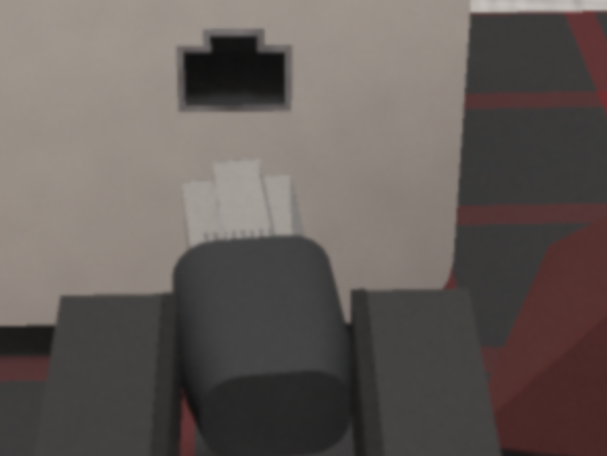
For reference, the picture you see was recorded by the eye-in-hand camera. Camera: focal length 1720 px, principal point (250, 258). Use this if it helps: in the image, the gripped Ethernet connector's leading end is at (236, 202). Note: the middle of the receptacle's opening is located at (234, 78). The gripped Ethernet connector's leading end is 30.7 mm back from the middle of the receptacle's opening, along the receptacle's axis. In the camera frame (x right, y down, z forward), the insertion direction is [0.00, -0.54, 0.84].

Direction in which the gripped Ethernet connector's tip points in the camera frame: [-0.10, -0.56, 0.82]
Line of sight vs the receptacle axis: 27°
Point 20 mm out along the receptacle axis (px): (233, 159)
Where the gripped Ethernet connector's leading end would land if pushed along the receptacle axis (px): (237, 73)
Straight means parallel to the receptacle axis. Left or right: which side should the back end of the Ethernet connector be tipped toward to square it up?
Left
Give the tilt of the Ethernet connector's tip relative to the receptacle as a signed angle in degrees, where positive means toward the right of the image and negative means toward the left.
-6°
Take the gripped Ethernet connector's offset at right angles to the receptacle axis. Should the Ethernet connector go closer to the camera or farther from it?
Farther
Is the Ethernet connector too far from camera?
No
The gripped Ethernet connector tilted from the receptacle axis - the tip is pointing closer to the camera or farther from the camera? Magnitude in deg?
Closer, 1°
